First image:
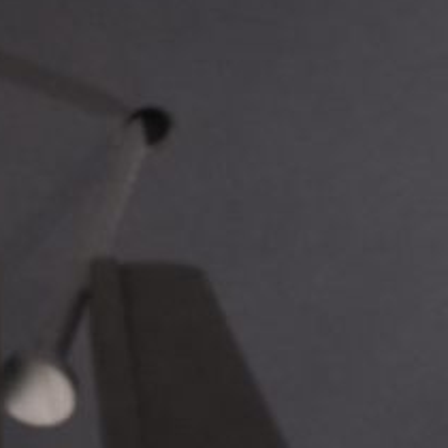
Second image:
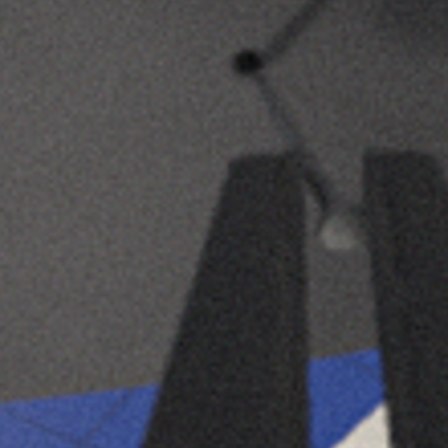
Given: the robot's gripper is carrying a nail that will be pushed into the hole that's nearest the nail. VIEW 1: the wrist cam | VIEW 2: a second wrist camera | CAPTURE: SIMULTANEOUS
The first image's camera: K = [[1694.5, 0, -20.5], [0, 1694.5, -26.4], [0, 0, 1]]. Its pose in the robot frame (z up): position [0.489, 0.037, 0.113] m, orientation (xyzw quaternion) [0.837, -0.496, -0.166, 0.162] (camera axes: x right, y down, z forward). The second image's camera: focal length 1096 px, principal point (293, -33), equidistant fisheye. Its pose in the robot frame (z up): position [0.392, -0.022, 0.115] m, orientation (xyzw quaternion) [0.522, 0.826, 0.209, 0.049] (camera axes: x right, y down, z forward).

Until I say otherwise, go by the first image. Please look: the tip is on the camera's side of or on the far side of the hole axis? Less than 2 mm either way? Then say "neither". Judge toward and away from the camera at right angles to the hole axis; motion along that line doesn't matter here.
neither

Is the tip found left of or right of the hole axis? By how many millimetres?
Left, 0.5 mm

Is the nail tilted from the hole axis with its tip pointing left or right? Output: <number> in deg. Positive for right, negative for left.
17

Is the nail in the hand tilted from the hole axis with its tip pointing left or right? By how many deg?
Right, 17°
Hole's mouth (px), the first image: (149, 130)
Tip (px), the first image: (139, 119)
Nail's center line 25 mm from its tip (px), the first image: (48, 356)
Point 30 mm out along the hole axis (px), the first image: (209, 426)
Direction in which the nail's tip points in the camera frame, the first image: [0.27, -0.43, 0.86]
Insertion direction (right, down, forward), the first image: [-0.01, -0.41, 0.91]
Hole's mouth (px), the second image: (248, 64)
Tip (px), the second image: (255, 73)
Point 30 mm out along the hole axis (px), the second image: (238, 254)
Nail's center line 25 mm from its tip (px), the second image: (334, 208)
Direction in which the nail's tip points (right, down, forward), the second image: [-0.29, -0.37, 0.88]
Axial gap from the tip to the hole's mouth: 0.2 mm
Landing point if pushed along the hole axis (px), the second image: (255, 73)
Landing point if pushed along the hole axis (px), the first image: (139, 117)
